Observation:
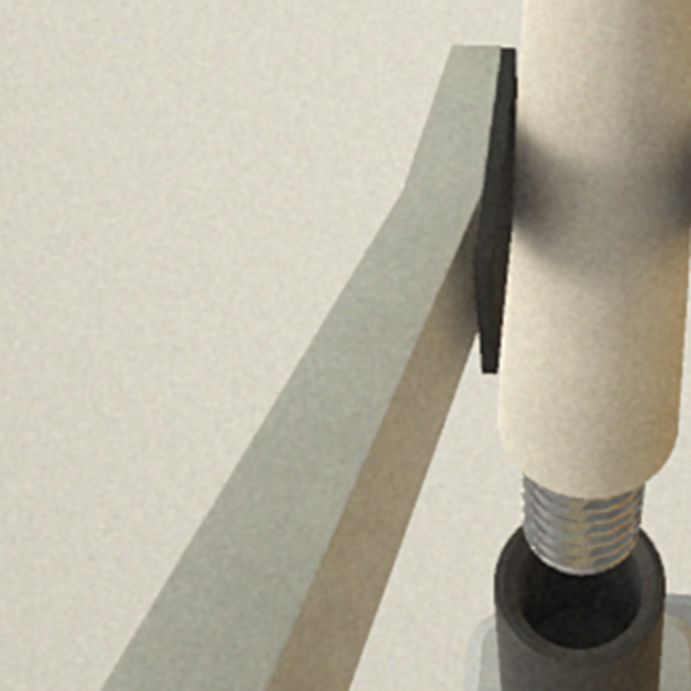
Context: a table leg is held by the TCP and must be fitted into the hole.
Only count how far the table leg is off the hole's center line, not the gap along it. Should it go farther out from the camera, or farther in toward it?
Farther in toward the camera, 3.4 mm.
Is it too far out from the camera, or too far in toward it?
Too far out from the camera, 3.4 mm.
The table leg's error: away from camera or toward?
Away from the camera.
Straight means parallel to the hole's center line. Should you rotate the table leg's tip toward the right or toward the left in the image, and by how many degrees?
Toward the right, 2°
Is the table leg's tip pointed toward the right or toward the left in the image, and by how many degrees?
Toward the left, 2°
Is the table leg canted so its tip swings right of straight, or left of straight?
Left
